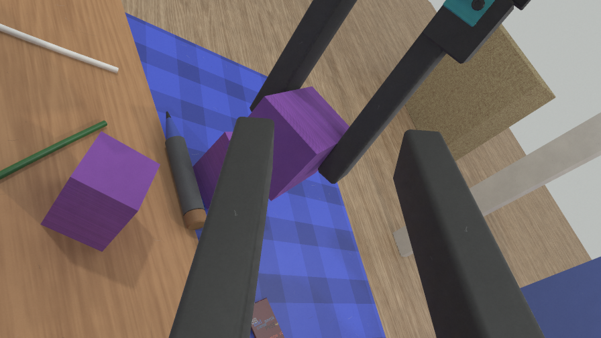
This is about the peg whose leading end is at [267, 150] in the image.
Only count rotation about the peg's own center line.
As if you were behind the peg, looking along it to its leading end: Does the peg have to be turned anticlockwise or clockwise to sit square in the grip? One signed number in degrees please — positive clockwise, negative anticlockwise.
6.9
